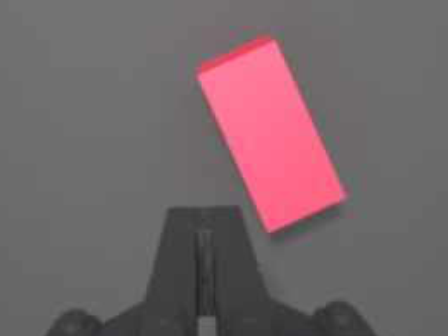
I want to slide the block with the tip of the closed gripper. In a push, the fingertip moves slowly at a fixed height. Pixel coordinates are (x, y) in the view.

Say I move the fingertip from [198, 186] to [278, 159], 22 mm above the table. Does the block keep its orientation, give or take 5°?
No.
